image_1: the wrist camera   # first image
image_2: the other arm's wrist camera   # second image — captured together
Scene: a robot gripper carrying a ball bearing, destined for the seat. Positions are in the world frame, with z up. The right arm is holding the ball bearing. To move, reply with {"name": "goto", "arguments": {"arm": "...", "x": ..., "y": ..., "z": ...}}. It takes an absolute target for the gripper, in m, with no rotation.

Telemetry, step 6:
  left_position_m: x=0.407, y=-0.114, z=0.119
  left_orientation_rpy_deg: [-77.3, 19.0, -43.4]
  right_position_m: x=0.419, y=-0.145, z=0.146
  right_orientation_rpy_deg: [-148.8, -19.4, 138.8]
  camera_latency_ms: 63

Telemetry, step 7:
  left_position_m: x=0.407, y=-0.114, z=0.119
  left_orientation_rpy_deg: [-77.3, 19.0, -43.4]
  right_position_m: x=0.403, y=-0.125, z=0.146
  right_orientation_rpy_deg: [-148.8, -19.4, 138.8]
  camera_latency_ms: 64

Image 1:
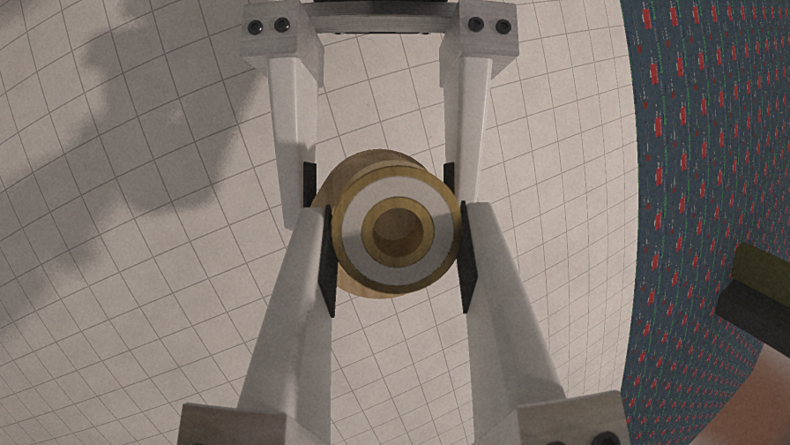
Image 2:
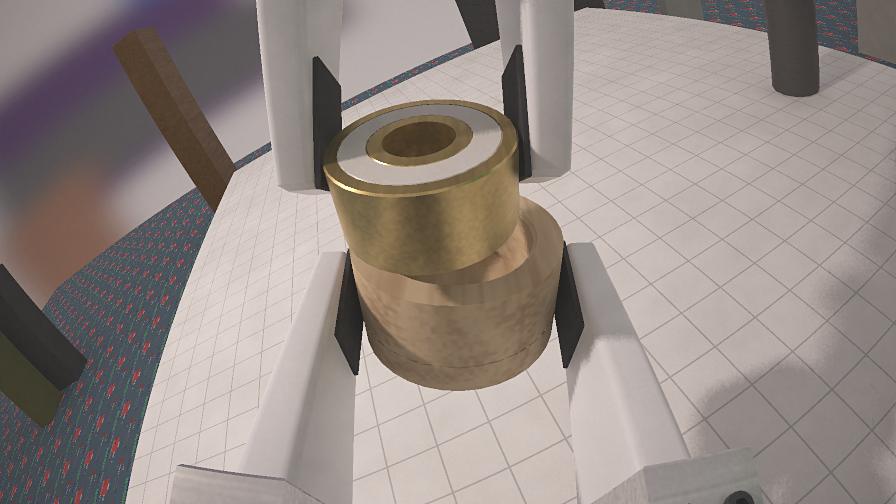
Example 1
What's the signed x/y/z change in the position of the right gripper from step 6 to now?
x=-0.016, y=0.020, z=0.000
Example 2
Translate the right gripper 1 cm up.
{"name": "goto", "arguments": {"arm": "right", "x": 0.403, "y": -0.125, "z": 0.156}}
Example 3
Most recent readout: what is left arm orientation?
[-77.3, 19.0, -43.4]
